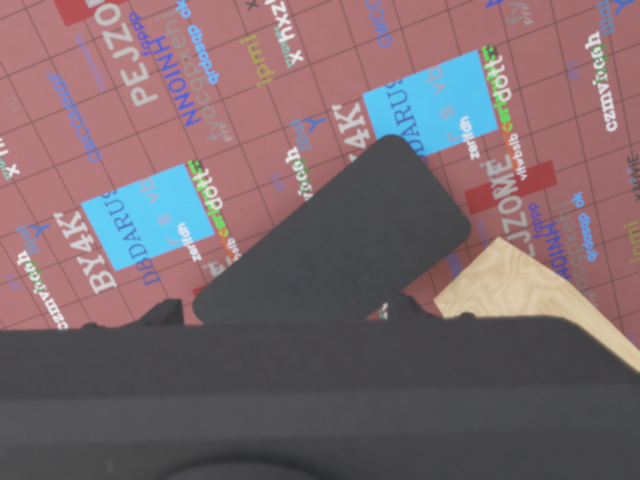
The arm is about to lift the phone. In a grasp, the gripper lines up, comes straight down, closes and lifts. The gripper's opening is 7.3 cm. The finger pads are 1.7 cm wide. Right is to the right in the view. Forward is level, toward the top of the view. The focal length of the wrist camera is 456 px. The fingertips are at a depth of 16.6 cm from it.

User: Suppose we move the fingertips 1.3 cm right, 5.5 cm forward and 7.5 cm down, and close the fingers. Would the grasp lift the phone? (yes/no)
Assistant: no
